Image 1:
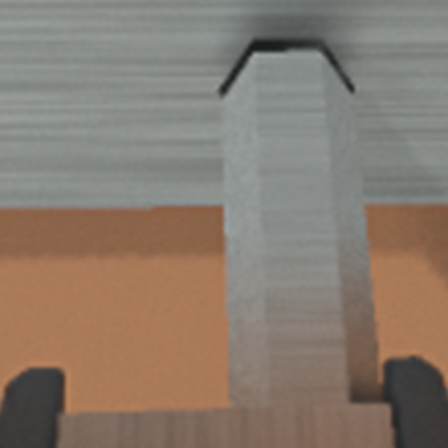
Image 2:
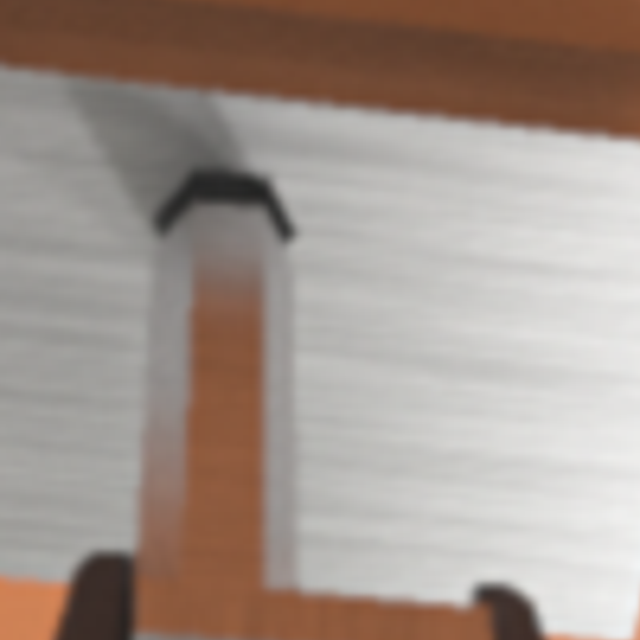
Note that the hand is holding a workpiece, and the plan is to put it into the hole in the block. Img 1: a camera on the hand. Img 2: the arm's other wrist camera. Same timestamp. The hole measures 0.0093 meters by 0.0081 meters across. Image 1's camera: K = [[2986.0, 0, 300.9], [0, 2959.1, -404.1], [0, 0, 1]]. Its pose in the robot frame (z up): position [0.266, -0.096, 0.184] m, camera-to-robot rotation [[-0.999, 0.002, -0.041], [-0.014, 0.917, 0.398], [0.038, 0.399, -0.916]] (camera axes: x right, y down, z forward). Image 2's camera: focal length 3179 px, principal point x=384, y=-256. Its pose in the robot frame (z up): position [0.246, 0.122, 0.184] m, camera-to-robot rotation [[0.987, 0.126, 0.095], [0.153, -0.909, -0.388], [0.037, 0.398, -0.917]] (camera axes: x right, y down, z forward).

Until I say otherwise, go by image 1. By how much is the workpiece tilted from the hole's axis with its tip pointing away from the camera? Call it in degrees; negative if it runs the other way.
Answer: 0
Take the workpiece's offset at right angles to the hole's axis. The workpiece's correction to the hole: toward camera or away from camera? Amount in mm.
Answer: Away from camera, 0.8 mm.
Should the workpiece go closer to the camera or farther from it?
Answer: Farther
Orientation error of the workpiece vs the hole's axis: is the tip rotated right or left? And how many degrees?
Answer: 0 degrees
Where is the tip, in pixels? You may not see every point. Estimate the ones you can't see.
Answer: x=287, y=95
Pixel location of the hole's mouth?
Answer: x=286, y=89
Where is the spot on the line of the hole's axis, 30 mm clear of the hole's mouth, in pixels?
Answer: x=304, y=370
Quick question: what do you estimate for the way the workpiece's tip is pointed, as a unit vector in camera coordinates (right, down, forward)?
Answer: [-0.04, -0.40, 0.92]
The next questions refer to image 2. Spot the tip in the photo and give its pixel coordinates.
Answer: x=222, y=253
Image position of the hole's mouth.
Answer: x=224, y=226
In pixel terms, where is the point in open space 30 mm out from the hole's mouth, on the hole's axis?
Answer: x=219, y=523
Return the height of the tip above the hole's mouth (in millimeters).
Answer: 1.9 mm
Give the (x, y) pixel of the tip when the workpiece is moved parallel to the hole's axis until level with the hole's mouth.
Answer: x=222, y=237
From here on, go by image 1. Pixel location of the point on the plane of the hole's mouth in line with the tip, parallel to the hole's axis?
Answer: x=286, y=80
